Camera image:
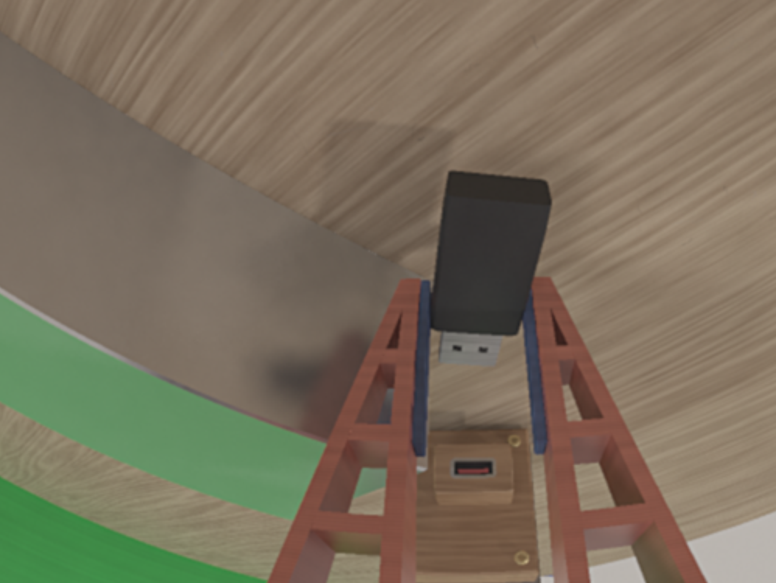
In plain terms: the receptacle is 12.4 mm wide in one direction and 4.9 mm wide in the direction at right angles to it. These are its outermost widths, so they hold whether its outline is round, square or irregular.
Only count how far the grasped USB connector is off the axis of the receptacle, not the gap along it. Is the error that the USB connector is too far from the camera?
No
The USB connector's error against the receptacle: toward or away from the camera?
Toward
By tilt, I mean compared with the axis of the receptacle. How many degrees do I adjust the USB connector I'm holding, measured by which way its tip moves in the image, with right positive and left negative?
8°
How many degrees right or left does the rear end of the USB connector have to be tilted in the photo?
8° left.
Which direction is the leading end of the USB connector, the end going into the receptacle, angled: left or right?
left
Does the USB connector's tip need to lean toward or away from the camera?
It needs to lean away from the camera.
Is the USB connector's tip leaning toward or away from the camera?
It's leaning toward the camera.
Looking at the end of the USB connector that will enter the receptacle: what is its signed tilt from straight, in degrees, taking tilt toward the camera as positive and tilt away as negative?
7°
